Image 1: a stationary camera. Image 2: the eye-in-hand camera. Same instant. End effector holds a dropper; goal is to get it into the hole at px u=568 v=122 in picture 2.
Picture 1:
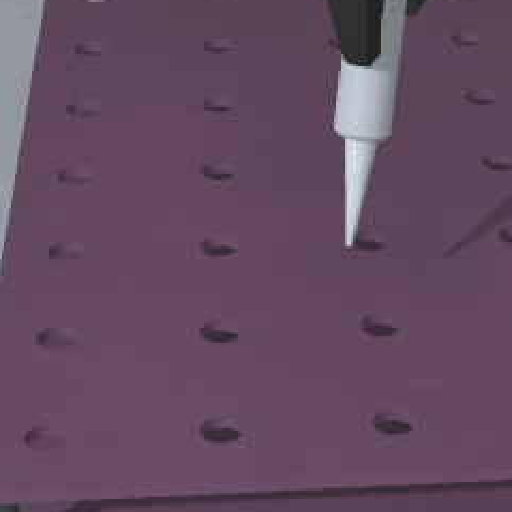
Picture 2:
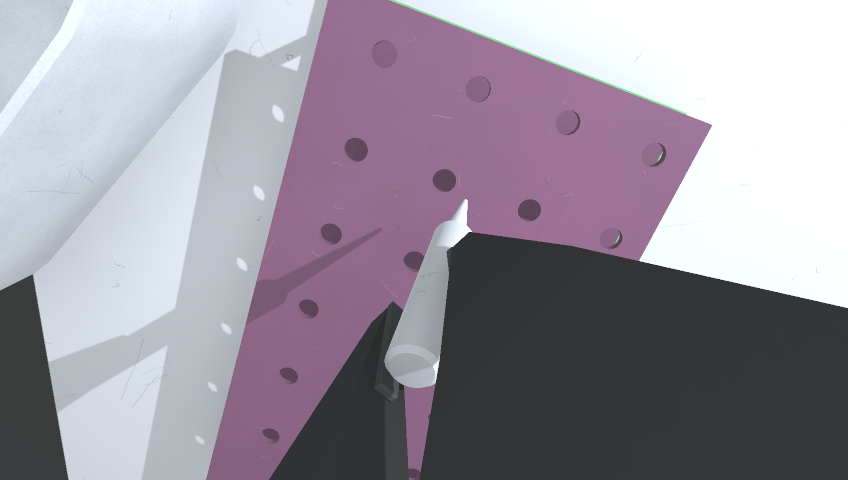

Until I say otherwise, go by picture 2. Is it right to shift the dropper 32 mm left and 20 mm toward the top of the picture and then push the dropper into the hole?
Not yet. That move goes the wrong way. Tilt the dropper's tail end 11.9° right and 11.6° toward the top of the picture, pivoting on its tip. Move the dropper 32 mm right and 20 mm toward the top of the picture. Then push it straight in.

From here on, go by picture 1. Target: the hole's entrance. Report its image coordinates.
[221, 429]

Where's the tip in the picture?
[349, 245]

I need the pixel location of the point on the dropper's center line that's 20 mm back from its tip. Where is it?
[361, 138]

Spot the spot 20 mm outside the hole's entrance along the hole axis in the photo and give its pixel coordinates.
[217, 333]

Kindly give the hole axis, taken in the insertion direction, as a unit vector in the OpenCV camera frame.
[-0.02, 0.85, 0.53]

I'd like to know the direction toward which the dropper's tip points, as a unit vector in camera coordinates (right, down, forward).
[-0.12, 0.95, 0.28]

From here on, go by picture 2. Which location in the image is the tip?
[465, 201]

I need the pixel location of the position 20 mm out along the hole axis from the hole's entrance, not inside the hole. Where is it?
[589, 129]

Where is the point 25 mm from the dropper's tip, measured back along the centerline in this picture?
[451, 245]

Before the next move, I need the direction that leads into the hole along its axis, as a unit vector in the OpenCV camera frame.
[0.01, -0.33, 0.94]

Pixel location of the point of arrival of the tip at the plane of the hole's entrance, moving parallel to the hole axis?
[461, 187]

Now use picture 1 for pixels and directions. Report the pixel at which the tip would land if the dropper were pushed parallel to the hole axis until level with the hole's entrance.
[349, 325]

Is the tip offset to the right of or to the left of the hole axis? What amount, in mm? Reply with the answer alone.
23 mm right

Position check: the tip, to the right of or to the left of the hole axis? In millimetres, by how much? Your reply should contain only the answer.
23 mm right

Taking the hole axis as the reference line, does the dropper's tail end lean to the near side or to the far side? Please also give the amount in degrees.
15.2° to the far side

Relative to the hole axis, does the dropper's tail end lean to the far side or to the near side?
far side

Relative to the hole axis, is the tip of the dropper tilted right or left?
left

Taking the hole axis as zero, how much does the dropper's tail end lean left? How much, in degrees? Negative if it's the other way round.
-7.1
